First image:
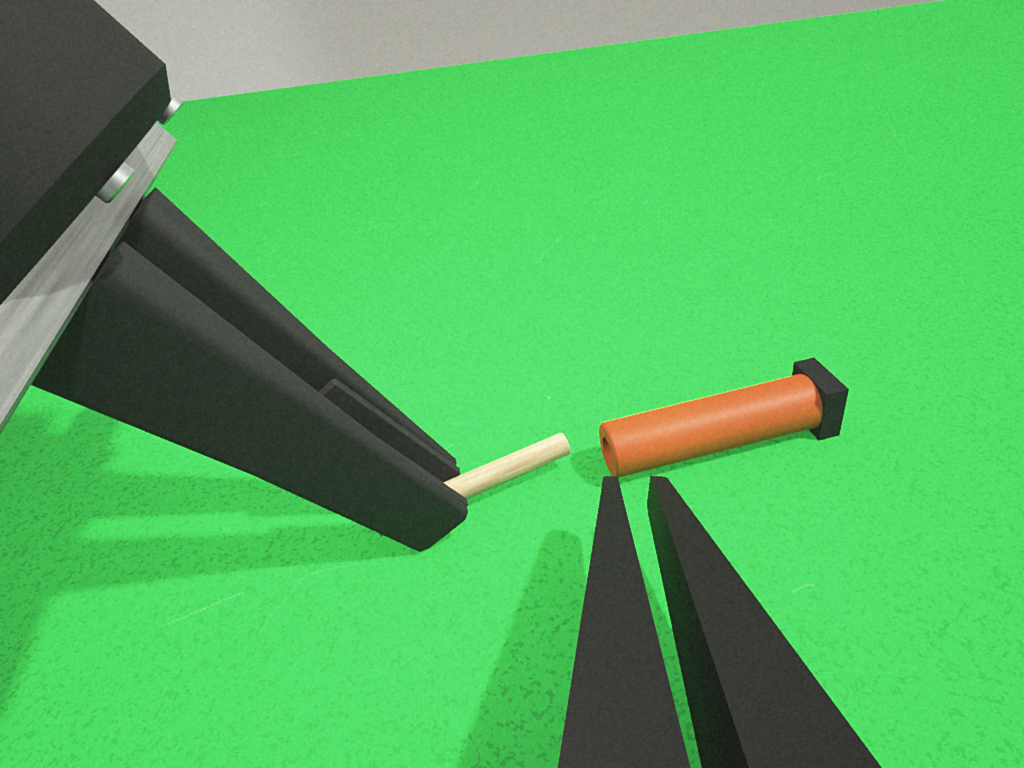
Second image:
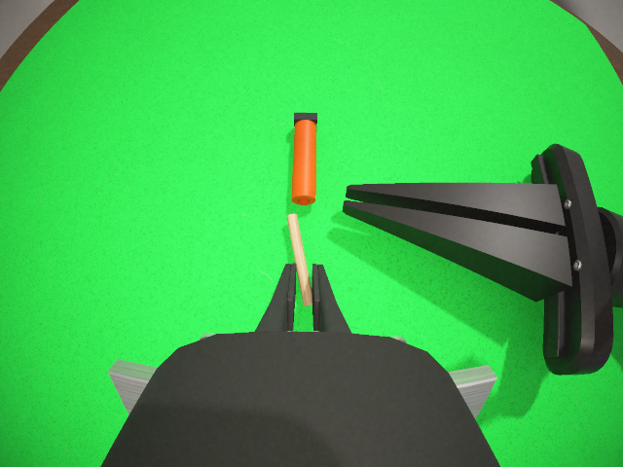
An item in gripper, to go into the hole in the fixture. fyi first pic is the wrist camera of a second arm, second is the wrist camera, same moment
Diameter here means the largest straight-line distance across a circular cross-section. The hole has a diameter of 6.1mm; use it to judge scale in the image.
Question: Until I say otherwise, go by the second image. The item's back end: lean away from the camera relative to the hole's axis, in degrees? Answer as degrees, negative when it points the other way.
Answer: 1

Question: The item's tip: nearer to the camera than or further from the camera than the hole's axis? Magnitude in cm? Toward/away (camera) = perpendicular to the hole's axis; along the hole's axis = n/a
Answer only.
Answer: 0.0 cm

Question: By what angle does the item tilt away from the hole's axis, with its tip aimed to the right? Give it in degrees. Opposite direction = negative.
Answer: -12
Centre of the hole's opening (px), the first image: [607, 450]
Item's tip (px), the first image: [564, 443]
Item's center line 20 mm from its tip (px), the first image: [480, 480]
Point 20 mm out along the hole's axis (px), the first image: [514, 473]
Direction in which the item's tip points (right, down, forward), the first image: [0.90, -0.36, 0.26]
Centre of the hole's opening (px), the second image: [303, 200]
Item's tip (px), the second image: [291, 215]
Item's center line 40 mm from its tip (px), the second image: [307, 299]
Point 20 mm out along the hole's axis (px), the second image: [302, 240]
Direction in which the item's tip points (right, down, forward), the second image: [-0.19, -0.95, 0.25]
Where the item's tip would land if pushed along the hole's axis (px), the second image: [292, 200]
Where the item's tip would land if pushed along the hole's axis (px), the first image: [599, 435]

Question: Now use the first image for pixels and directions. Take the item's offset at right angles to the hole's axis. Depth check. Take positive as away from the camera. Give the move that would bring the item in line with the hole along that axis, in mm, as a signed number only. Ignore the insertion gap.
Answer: -4

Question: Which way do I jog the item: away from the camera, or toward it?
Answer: toward

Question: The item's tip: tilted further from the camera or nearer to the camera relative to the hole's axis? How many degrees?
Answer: Further, 8 degrees
